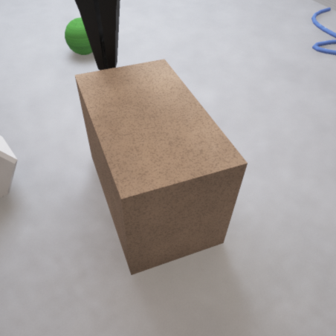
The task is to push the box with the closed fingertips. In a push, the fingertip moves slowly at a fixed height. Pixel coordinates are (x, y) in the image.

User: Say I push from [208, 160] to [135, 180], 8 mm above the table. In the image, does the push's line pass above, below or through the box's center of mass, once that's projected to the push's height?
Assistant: Above it

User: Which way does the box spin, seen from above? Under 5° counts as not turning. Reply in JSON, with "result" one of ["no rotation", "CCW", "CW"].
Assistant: {"result": "CCW"}
